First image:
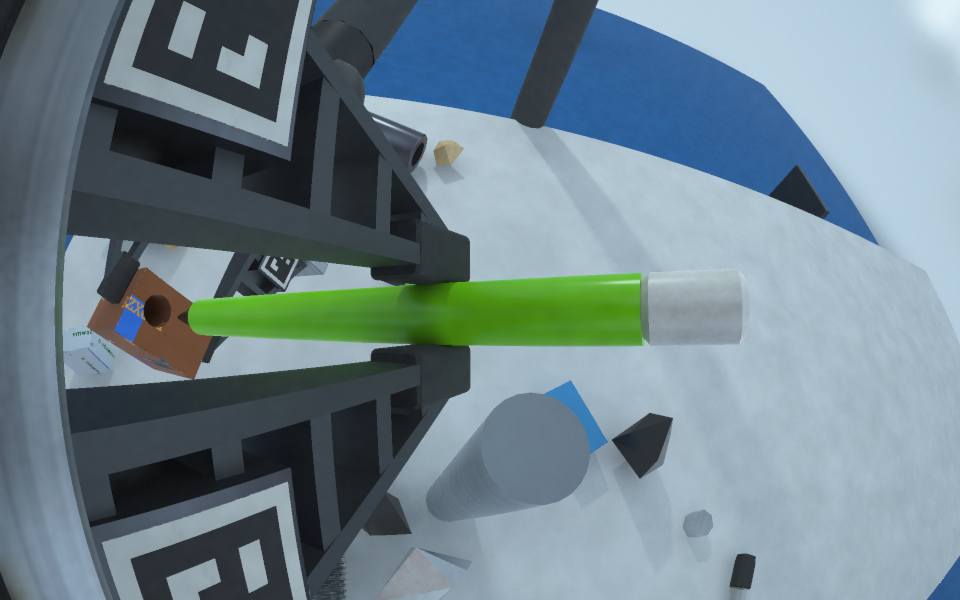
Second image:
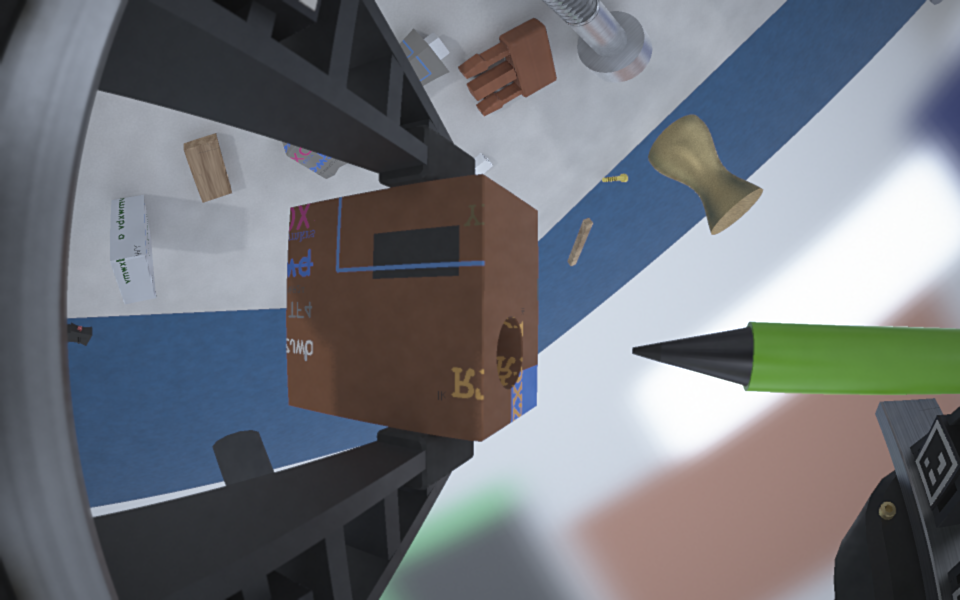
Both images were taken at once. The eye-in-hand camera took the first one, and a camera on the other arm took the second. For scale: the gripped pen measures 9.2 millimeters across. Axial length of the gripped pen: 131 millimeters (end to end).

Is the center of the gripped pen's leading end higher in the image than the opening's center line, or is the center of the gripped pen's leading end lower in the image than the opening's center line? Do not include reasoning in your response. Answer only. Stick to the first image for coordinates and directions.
Lower
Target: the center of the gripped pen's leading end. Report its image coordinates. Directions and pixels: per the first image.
(178, 317)
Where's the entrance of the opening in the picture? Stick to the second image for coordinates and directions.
(510, 352)
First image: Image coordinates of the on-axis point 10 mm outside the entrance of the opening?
(170, 310)
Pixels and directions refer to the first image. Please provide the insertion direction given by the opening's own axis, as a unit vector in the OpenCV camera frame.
[-0.91, 0.02, 0.41]
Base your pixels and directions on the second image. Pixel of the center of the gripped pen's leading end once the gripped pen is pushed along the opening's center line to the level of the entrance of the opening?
(515, 347)
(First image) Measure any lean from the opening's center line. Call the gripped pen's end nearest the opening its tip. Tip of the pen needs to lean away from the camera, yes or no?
No
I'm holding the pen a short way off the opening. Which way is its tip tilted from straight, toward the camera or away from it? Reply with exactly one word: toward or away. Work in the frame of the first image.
away
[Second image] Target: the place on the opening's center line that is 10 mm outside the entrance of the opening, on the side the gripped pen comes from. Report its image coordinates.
(580, 355)
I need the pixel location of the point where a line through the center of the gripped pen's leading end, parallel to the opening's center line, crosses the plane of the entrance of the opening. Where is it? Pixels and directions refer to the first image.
(156, 316)
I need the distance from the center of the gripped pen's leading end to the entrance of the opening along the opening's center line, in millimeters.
16.9 mm
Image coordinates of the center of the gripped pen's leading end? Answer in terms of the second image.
(632, 350)
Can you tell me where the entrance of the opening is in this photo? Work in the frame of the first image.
(157, 310)
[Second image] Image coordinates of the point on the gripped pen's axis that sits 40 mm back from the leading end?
(900, 360)
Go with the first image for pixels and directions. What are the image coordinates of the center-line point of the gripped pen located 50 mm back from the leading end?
(279, 316)
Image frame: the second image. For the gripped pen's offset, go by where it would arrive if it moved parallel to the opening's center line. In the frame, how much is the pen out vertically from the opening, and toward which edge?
0.9 mm, toward the top edge
